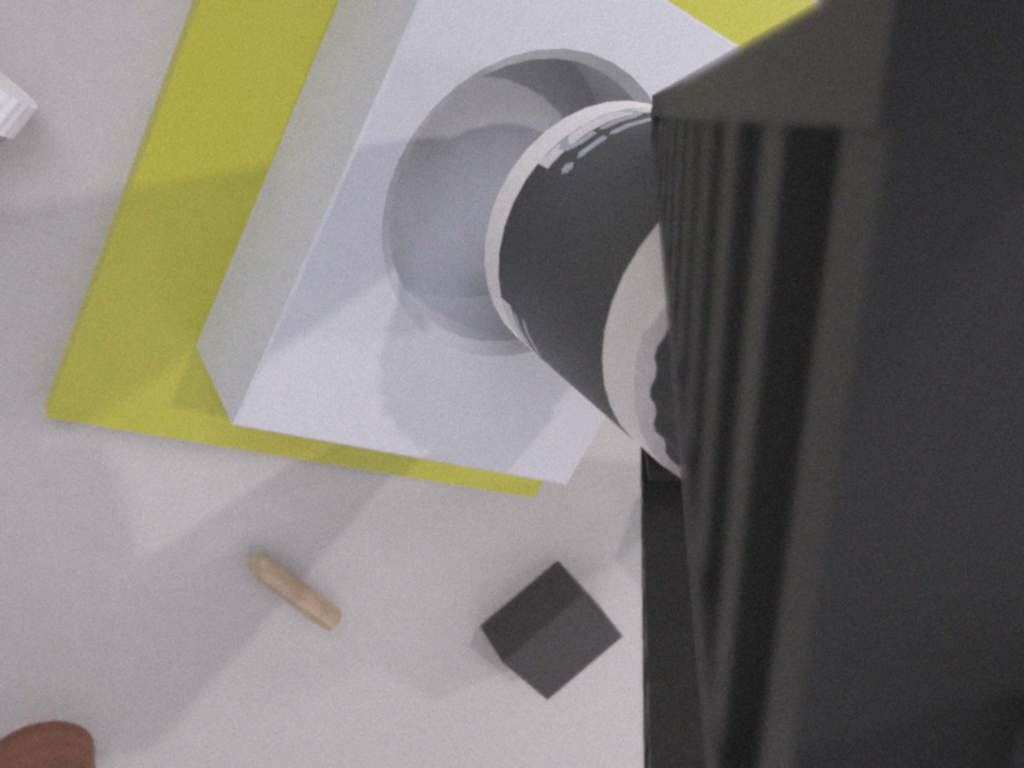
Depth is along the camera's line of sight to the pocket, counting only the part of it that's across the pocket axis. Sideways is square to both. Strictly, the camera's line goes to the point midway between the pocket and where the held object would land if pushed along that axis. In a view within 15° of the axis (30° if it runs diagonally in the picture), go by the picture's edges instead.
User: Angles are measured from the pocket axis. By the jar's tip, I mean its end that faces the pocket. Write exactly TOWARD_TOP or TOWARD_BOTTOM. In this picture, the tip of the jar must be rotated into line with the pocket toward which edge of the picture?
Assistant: TOWARD_TOP

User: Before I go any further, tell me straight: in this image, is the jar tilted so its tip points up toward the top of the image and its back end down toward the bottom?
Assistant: No

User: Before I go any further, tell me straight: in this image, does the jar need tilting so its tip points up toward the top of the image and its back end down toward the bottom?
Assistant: Yes

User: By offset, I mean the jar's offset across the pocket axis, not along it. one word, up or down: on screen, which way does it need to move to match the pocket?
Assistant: down

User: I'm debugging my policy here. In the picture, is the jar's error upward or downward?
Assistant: Upward

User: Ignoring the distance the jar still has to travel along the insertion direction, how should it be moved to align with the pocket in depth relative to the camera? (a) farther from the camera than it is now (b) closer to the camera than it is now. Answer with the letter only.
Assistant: b

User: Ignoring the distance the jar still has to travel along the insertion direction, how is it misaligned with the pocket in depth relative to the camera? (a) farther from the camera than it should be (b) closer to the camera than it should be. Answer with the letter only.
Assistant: a

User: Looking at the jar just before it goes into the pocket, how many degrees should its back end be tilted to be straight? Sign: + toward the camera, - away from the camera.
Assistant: -3°
